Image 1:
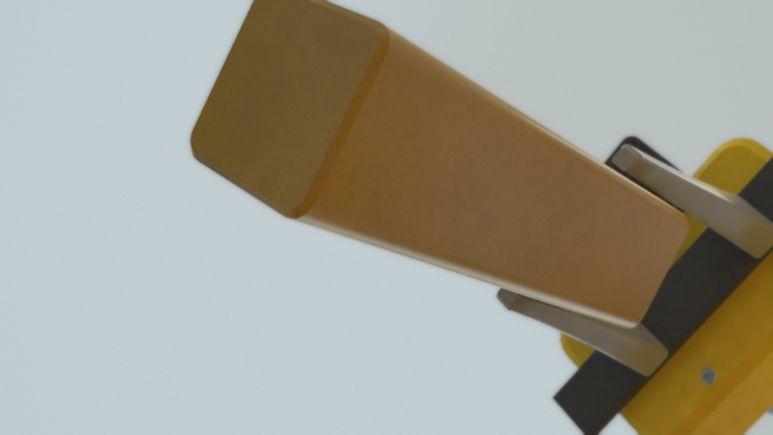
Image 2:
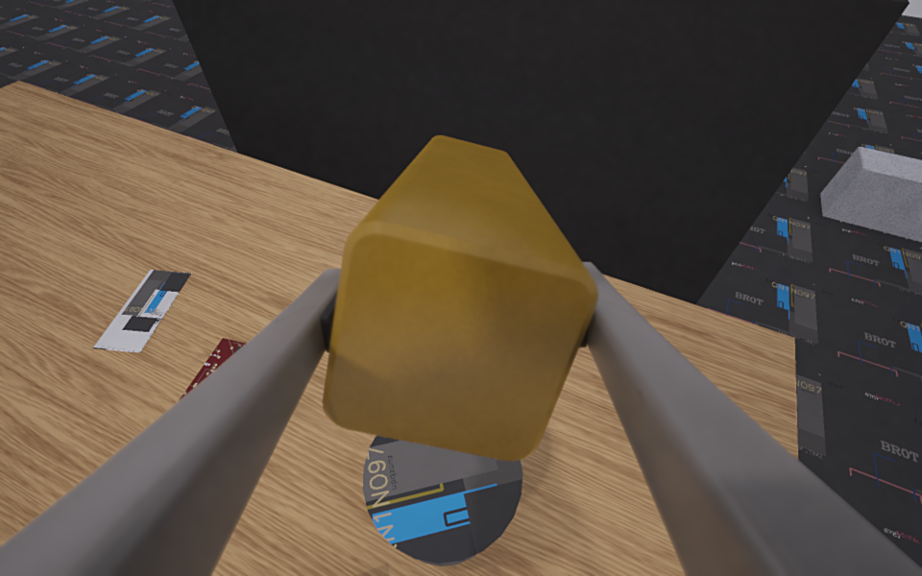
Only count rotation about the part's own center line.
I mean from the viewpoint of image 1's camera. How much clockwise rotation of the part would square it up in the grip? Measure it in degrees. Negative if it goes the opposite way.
+16
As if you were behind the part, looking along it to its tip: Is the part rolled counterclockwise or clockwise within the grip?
Clockwise
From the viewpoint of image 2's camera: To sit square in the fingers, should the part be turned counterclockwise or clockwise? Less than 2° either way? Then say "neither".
Counterclockwise
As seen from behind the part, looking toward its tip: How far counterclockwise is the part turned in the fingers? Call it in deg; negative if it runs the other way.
-16
